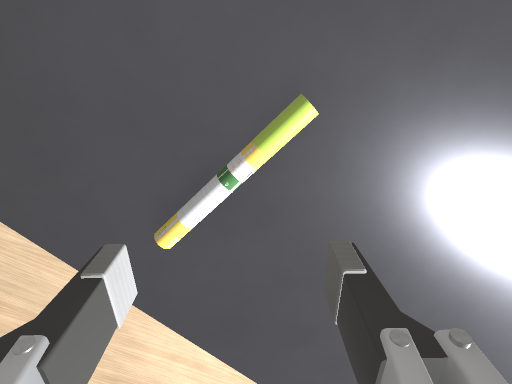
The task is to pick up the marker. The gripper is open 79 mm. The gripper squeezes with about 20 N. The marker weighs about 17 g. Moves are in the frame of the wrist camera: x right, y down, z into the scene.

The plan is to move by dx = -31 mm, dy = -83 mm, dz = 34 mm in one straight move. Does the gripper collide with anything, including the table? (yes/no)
no

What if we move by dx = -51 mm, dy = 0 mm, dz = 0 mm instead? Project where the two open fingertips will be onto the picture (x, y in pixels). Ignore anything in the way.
(7, 269) and (201, 266)

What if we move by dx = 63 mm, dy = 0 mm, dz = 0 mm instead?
(287, 269) and (479, 266)

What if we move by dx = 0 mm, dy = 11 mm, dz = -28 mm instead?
(91, 330) and (348, 325)

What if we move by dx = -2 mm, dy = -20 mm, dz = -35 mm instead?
(71, 234) and (350, 229)
